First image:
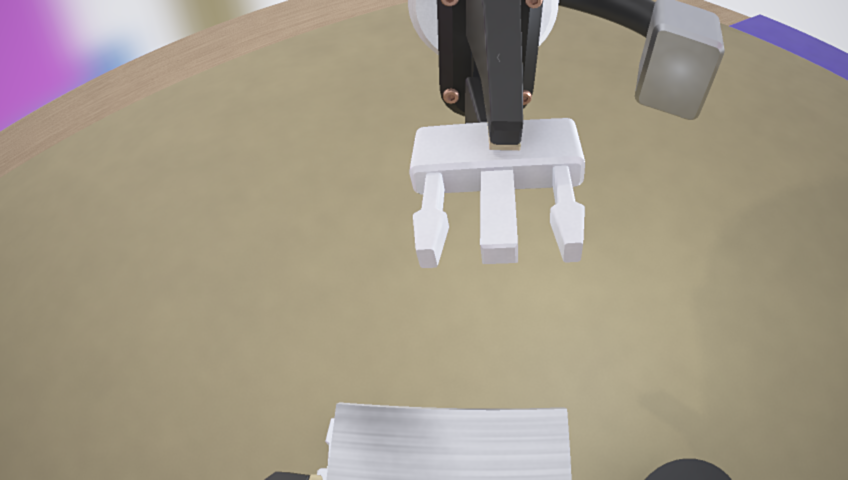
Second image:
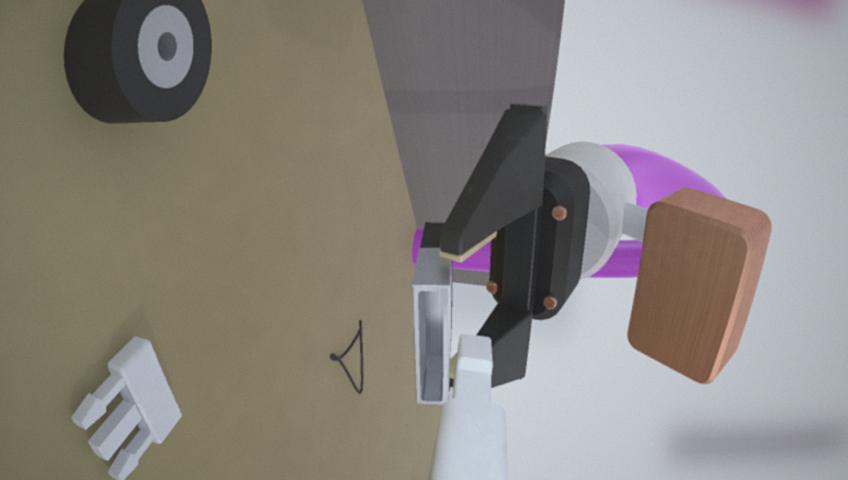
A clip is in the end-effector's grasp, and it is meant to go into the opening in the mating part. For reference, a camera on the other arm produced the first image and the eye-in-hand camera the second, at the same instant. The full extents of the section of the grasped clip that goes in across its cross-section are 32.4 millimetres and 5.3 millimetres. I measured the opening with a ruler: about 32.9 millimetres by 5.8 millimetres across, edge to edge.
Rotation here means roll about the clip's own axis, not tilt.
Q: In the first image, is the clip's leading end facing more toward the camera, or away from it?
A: toward
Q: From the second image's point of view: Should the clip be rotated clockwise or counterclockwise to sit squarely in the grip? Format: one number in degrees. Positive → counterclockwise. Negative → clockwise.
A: 7
